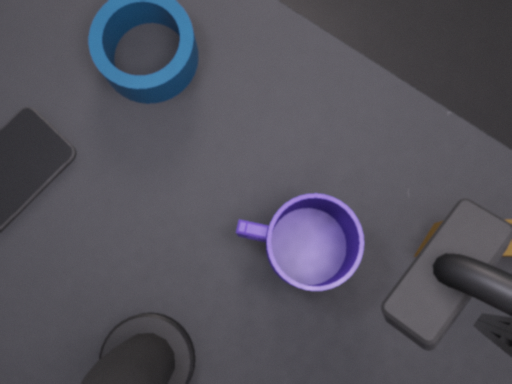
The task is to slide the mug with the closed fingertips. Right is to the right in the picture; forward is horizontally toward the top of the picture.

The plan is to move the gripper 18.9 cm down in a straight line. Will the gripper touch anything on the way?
No
